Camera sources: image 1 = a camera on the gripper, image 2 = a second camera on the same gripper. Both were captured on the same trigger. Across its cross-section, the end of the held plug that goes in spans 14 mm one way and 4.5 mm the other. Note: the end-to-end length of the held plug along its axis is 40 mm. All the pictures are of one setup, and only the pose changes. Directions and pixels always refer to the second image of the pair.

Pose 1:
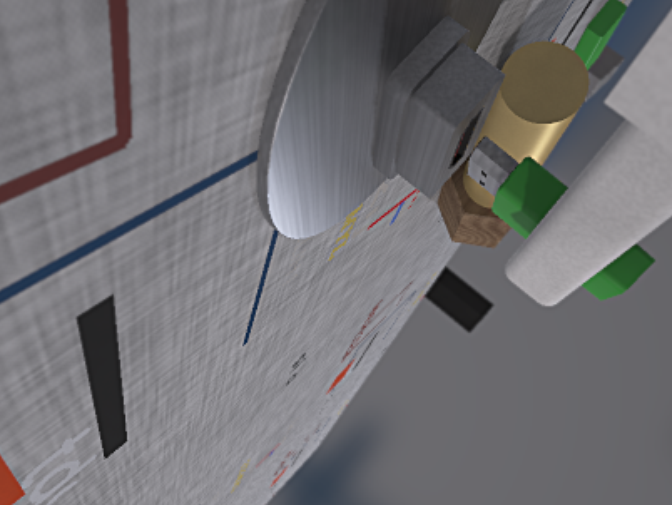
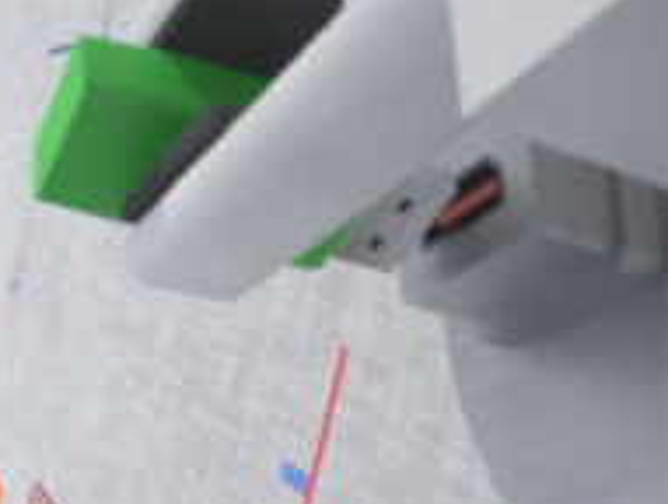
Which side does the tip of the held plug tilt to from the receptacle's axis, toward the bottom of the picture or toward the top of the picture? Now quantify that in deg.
2° down

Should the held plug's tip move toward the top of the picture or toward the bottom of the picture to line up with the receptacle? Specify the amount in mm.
3 mm up

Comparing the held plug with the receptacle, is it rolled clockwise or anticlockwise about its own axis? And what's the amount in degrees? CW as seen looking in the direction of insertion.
18° anticlockwise

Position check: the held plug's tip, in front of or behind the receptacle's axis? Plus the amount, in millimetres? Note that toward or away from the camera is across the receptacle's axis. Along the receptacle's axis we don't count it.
2 mm behind

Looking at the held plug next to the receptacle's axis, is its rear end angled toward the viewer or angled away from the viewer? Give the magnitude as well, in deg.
1° away
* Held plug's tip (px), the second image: [420, 218]
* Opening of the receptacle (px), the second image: [460, 201]
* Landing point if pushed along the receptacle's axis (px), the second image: [444, 224]

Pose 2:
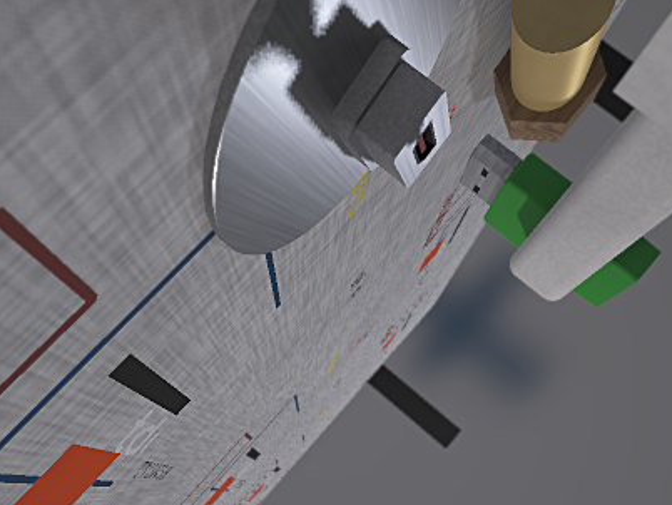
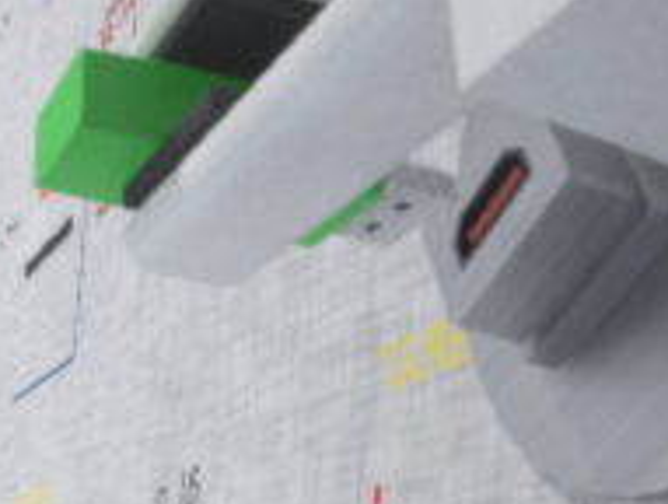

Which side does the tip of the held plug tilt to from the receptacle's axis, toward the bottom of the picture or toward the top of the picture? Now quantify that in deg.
0°

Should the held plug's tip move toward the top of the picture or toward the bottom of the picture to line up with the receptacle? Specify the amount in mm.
2 mm up

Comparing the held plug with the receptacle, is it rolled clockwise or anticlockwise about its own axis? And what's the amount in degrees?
23° clockwise

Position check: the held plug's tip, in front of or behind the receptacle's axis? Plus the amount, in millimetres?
2 mm in front

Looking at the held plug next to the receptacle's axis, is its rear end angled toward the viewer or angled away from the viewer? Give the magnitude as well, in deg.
0°
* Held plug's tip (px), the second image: [420, 206]
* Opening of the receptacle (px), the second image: [489, 203]
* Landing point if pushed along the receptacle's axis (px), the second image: [495, 227]

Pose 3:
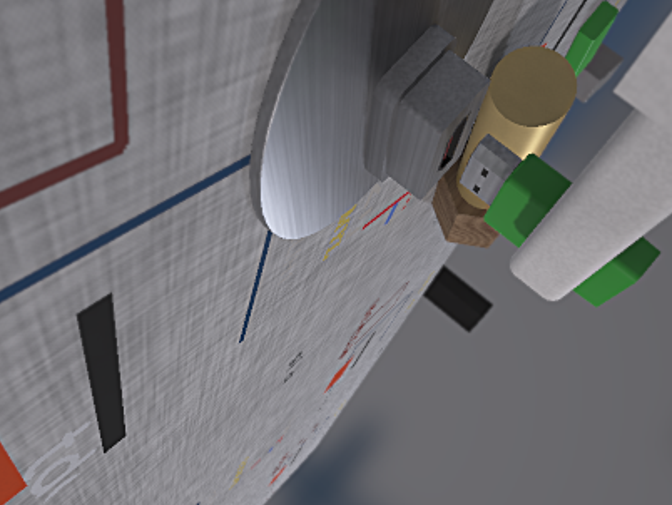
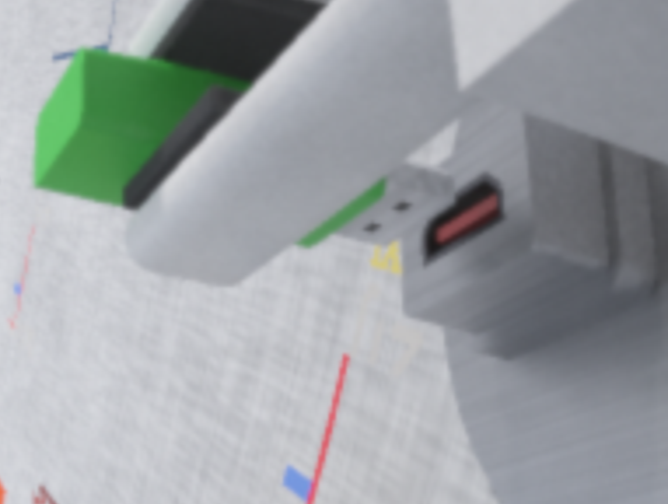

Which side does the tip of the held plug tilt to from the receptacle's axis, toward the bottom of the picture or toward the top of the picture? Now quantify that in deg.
0°

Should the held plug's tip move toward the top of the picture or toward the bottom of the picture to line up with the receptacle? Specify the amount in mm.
0 mm

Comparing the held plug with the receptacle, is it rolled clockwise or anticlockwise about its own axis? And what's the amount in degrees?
0°

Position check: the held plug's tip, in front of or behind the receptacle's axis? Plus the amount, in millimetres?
0 mm

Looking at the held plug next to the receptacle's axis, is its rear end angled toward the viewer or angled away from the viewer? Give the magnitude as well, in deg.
0°
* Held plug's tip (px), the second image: [420, 206]
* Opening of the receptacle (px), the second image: [460, 217]
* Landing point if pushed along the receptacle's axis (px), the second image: [460, 217]

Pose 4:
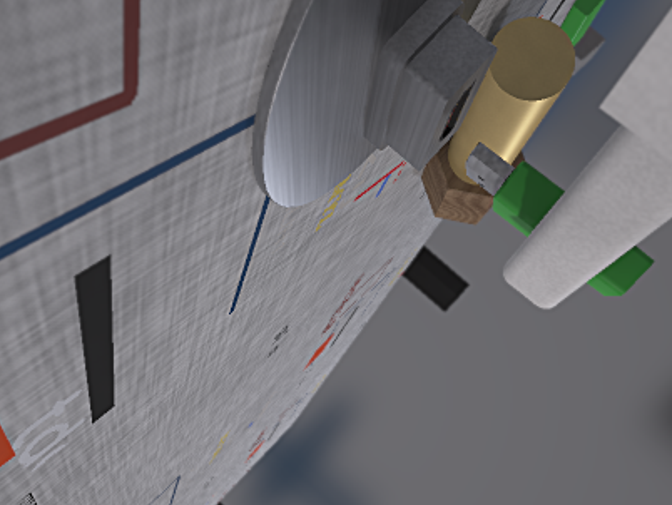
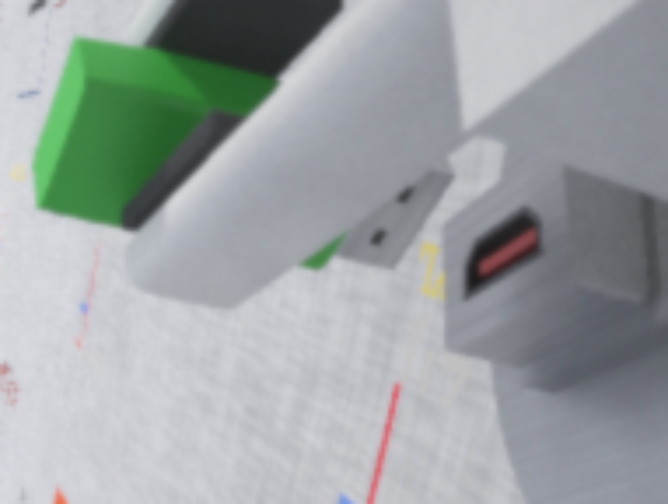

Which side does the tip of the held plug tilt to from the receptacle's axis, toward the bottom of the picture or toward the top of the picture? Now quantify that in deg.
1° down

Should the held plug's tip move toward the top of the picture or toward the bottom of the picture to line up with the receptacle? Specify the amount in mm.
2 mm down

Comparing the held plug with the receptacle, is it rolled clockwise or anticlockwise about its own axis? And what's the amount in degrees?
25° anticlockwise

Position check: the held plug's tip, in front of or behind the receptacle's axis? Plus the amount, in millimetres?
3 mm behind

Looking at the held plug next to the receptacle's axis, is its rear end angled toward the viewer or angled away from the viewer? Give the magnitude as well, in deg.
4° toward
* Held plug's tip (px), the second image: [420, 210]
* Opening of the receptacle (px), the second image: [500, 250]
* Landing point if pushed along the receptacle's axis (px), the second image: [489, 227]

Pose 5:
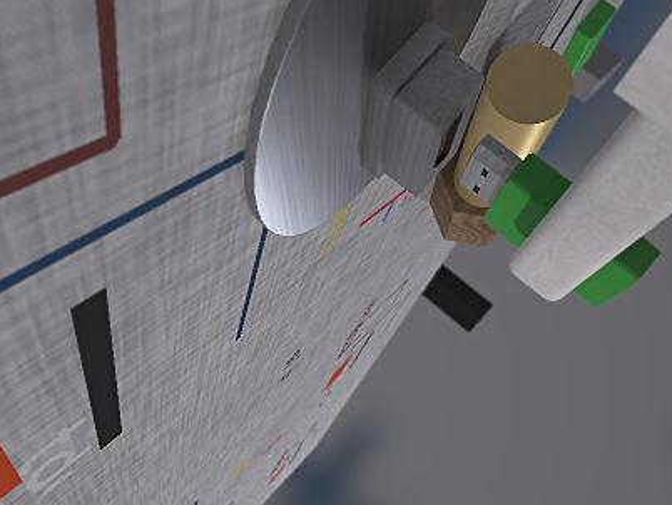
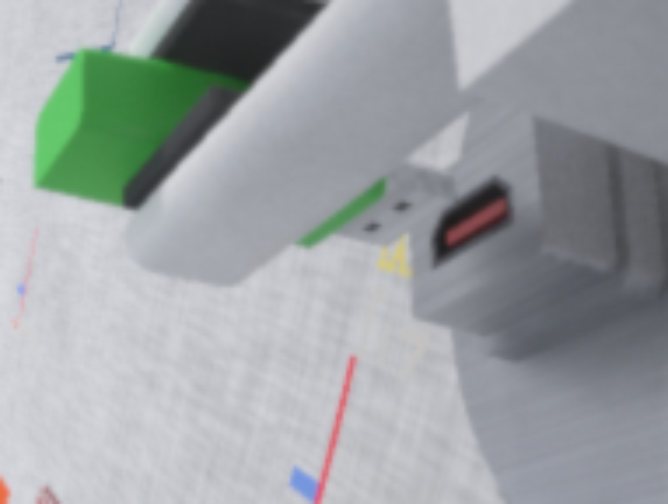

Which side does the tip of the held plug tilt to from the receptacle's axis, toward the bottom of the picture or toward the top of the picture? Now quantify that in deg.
0°

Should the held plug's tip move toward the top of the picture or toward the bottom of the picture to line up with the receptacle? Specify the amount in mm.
0 mm

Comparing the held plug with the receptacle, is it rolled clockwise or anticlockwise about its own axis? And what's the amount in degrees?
0°

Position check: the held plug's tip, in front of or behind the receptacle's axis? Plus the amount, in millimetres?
0 mm

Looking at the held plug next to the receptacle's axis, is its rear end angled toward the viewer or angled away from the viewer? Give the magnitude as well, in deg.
0°
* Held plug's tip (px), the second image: [420, 206]
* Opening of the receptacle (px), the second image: [470, 220]
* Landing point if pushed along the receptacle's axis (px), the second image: [470, 220]
